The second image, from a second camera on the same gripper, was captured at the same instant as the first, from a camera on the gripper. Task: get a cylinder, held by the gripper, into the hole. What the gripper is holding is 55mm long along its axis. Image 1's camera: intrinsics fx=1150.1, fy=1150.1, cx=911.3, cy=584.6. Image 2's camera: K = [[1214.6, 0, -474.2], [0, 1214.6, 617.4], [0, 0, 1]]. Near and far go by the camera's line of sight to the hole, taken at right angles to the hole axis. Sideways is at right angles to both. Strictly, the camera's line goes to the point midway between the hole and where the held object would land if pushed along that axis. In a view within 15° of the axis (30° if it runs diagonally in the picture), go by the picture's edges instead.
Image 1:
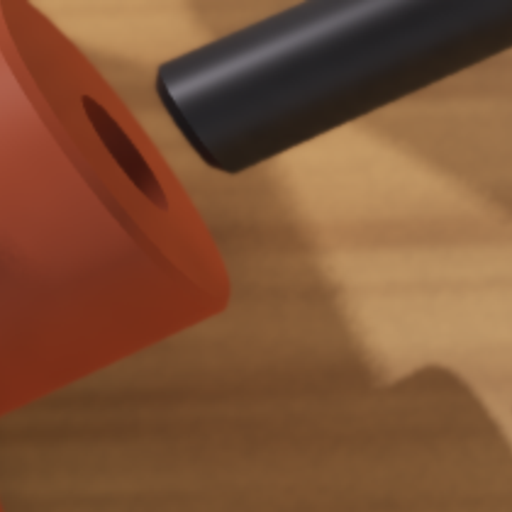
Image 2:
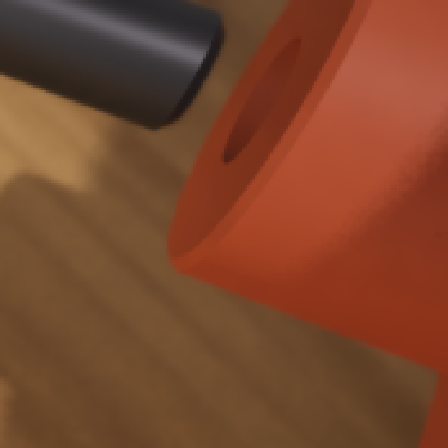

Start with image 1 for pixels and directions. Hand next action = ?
It's lined up and straight, so push it straight in.

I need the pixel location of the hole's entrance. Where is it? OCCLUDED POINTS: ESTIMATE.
(126, 154)

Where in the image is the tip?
(185, 126)

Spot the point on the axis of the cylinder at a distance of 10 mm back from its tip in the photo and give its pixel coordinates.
(406, 27)

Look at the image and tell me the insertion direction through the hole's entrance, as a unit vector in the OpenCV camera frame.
[-0.86, 0.49, -0.16]

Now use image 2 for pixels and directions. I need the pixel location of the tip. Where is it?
(198, 77)

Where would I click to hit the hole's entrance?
(260, 101)

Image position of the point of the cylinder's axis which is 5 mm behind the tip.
(80, 34)

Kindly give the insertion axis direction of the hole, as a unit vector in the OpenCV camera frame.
[0.90, 0.41, -0.13]

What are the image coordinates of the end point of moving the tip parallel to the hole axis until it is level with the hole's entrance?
(261, 100)

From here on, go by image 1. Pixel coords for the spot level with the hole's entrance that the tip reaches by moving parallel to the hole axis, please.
(125, 153)

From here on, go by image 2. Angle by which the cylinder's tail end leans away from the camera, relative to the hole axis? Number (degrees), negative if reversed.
-0.2
